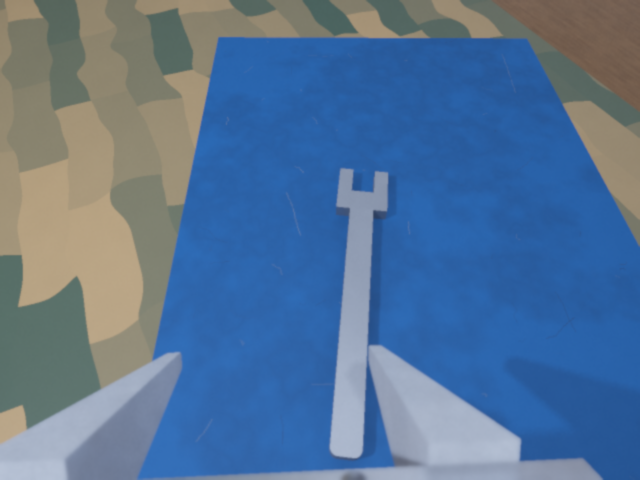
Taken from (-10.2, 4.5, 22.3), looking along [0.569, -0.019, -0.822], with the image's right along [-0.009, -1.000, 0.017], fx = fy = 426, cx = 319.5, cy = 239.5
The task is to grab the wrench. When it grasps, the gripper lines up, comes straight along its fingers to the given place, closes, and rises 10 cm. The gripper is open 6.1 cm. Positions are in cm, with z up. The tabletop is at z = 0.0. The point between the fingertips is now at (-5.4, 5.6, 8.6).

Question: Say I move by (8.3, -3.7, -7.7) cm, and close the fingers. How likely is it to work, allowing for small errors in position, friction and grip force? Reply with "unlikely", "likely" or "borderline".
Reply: borderline

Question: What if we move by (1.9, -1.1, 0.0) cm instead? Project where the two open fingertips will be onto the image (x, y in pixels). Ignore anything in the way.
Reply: (221, 305) and (394, 300)

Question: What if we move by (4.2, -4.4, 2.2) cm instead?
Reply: (316, 215) and (492, 211)

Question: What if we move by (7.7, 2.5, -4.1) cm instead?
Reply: (179, 238) and (299, 235)

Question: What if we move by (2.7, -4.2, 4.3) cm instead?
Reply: (311, 212) and (524, 207)

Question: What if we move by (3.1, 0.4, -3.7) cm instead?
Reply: (206, 318) and (345, 313)

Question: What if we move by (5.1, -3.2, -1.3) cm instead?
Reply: (287, 250) and (430, 246)

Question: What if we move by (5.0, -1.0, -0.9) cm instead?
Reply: (233, 246) and (381, 242)

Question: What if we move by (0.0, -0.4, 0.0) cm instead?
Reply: (192, 359) and (379, 352)
